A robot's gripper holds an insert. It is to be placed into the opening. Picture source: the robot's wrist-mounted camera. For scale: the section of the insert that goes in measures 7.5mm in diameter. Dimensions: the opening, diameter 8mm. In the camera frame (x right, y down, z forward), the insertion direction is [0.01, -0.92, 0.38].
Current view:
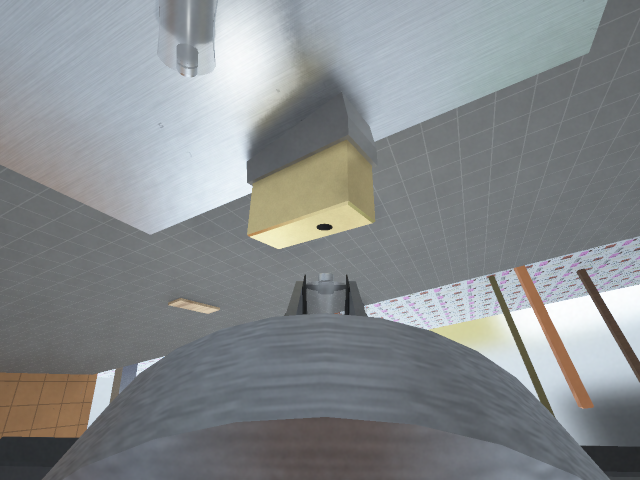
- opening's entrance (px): (324, 227)
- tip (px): (326, 274)
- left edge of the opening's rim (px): (316, 227)
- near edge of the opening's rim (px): (324, 223)
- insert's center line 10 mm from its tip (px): (325, 295)
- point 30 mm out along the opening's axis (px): (324, 287)
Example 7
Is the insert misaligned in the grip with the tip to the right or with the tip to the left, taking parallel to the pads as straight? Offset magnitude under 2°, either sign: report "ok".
ok
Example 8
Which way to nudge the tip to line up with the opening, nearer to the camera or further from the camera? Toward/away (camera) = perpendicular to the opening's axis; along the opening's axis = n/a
nearer
